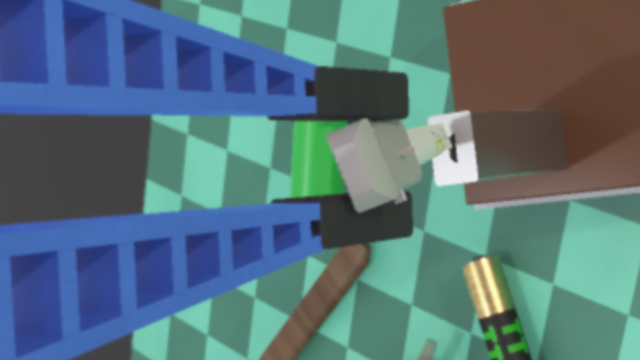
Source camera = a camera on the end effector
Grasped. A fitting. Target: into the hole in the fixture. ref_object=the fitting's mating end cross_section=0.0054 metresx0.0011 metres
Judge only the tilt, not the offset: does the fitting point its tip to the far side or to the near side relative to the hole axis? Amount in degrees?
far side, 17°

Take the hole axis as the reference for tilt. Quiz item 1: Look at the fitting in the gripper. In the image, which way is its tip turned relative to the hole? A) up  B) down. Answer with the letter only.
A

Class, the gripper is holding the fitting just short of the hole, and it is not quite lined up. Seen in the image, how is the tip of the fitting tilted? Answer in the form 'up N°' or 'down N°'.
up 4°
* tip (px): (445, 136)
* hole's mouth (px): (452, 148)
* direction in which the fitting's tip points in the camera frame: [0.28, -0.16, 0.95]
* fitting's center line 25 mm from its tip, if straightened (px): (376, 139)
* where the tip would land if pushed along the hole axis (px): (449, 135)
